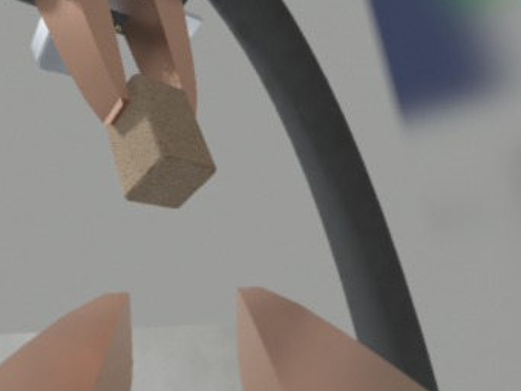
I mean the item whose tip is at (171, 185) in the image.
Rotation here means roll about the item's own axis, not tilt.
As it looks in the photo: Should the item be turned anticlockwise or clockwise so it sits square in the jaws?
anticlockwise

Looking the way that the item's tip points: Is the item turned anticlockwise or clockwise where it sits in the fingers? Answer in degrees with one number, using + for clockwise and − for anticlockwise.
-4
